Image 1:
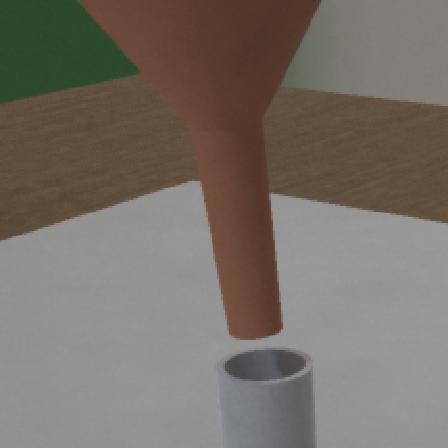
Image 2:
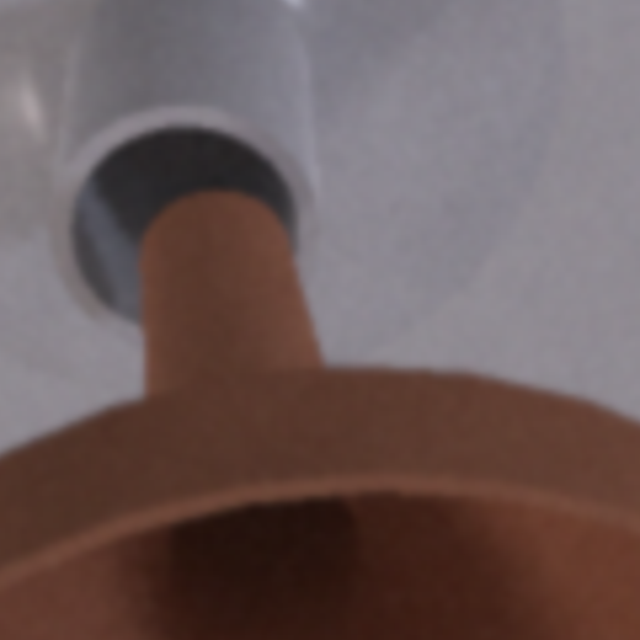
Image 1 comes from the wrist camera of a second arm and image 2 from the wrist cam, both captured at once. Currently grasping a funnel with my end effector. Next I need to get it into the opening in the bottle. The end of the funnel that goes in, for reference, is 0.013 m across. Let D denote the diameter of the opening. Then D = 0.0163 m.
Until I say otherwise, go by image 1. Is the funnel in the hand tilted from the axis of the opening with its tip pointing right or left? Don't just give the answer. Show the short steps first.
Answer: Tip at (255, 329)
50 mm back along its center line: (218, 64)
If it were straight, that would be at (238, 62)
The difference has a component of 19.9 px left
At about 5.75 px/mm, that's 19.9 / 5.75 = 3.5 mm
Its rear end leans asin(3.5 / 50) = 4° that way, so its tip points right
So: Right
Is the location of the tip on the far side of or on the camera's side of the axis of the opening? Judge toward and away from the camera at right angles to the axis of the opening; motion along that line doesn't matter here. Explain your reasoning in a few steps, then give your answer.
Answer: Image 1: tip at (255, 329), opening at (264, 364)
Image 2: tip at (215, 260), opening at (184, 231)
Let g be the gap along the axis, d the offset away from image 1's camera, and s the offset to the right in image 1
s ≈ -1.3 mm
In image 1 it looks 6.8 mm out along the axis: 0.93 g + 0.38 d = 6.8
In image 2 it looks 1.9 mm out along the axis: 0.4 g + 0.84 d - 0.36 s = 1.9
Solving: g = 8.2 mm, d = -2.2 mm
So: Camera's side
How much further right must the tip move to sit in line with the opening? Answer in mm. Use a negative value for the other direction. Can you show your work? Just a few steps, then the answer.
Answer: Tip at (255, 329), opening at (264, 364)
Gap along the axis ≈ 8.2 mm
Pushed straight in, it lands at (258, 369)
Its miss has a component of 6.9 px left
Scale that way ≈ 5.12 px/mm
Offset = 6.9 / 5.12 = 1.3 mm
So: 1.3
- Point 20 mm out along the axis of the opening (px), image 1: (258, 267)
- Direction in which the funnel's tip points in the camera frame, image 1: [0.08, 0.89, 0.45]
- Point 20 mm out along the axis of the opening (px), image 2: (182, 356)
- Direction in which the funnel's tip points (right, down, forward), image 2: [-0.05, -0.32, 0.94]
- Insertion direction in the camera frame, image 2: [0.02, -0.31, 0.95]
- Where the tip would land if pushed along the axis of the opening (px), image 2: (215, 212)
